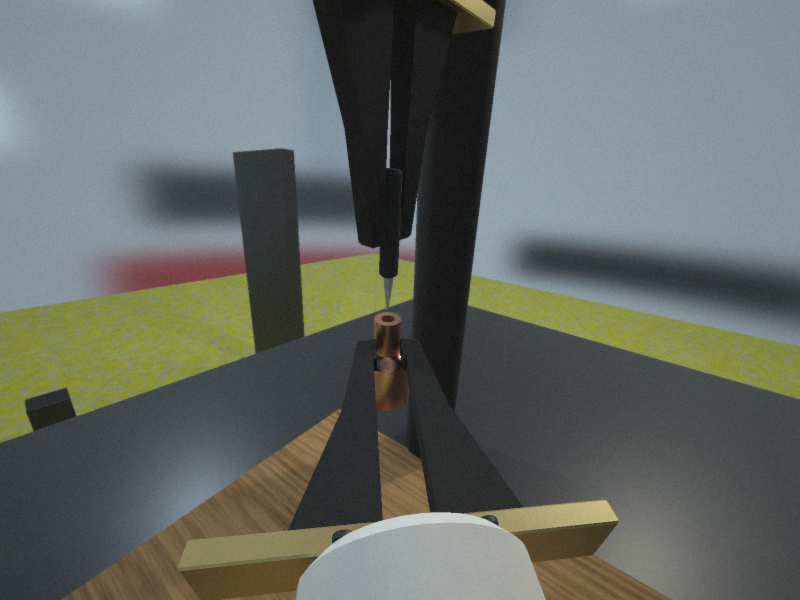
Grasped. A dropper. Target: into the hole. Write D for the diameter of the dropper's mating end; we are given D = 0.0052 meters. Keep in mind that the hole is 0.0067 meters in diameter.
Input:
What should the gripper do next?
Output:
Shift the dropper 0.8 mm farther from the camera. Then guide it straight in.
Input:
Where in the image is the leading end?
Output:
(387, 309)
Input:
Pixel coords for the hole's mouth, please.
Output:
(387, 318)
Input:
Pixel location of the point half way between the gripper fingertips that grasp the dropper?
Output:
(386, 241)
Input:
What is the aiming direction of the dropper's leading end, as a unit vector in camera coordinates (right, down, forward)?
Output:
[-0.05, 0.89, 0.45]
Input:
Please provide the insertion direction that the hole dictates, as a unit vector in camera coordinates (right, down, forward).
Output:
[-0.05, 0.89, 0.45]
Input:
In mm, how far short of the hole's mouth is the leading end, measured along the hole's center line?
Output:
5.5 mm
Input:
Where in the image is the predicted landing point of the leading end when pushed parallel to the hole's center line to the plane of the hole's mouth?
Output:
(387, 319)
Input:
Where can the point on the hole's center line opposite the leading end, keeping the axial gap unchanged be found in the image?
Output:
(388, 308)
